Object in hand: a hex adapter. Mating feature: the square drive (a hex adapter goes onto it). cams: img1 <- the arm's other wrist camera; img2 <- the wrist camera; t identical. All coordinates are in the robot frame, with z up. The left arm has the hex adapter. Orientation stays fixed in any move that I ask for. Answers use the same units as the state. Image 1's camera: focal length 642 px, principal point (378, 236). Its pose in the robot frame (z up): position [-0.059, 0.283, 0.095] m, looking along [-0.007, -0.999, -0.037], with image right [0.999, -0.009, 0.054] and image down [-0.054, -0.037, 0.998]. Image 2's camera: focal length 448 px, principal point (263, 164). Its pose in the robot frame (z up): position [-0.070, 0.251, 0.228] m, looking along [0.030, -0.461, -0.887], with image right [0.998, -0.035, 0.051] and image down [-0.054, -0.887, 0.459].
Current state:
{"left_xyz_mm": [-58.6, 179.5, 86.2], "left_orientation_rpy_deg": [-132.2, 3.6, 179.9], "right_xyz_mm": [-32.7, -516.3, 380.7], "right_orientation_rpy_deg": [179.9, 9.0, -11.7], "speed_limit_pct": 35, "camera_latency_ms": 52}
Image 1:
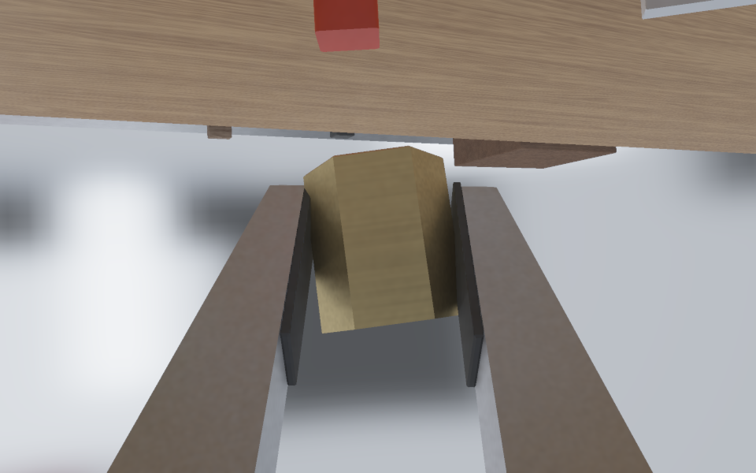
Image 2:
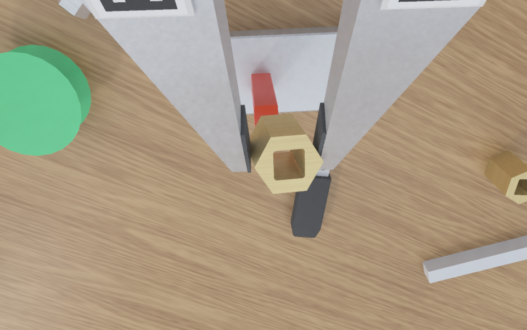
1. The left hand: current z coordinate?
86.2
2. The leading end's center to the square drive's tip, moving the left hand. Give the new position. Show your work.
Now at [-58.6, 179.5, 86.2]
Move by [-2.7, 1.6, -19.3]
x: -58.6 - 2.7 = -61.3
y: 179.5 + 1.6 = 181.1
z: 86.2 - 19.3 = 66.9
Answer: [-61.3, 181.1, 66.9]
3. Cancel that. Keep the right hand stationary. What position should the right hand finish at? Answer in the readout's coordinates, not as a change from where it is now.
[-32.7, -516.3, 380.7]
